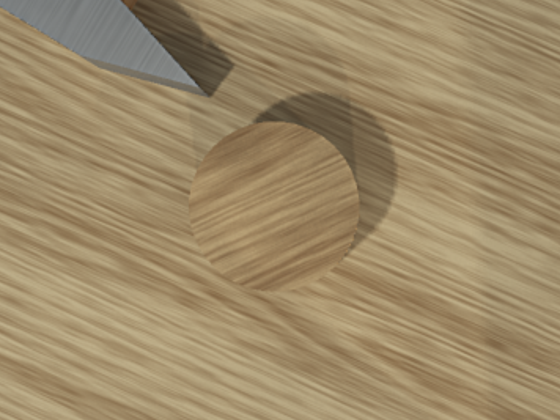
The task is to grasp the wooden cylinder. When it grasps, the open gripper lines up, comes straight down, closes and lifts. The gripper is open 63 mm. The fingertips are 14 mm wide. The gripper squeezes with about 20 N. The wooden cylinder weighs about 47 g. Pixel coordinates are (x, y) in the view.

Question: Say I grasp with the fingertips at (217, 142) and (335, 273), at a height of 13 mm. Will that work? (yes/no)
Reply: yes
